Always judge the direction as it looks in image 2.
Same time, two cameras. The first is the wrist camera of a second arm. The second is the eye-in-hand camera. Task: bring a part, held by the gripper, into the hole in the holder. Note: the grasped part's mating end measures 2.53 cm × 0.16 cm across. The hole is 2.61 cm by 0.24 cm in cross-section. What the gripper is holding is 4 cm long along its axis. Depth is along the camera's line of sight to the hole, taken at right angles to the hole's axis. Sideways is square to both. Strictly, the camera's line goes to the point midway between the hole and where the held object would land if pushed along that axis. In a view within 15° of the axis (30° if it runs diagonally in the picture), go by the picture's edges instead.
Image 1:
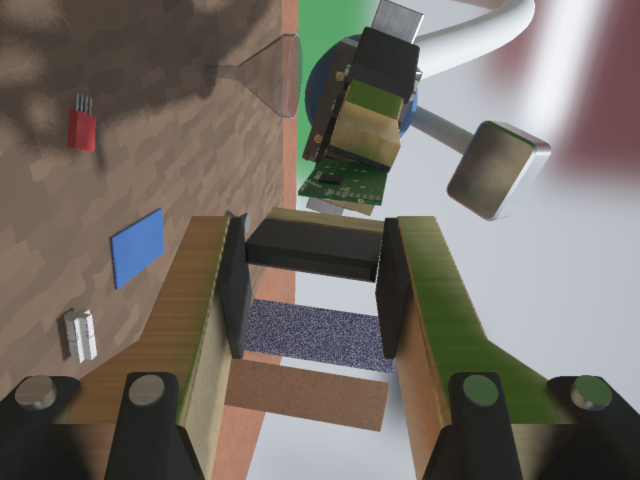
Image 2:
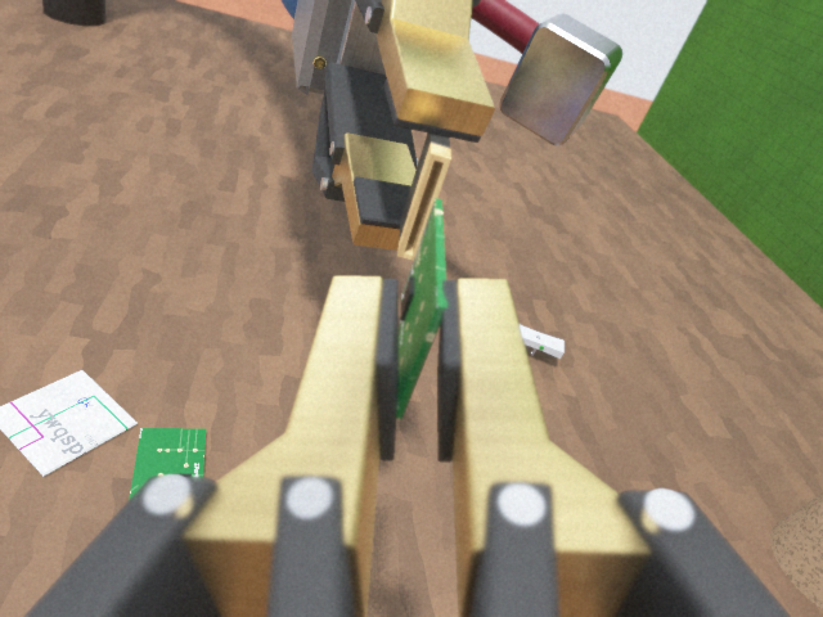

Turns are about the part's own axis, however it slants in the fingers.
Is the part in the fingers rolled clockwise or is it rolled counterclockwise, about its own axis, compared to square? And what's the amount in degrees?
clockwise, 16°
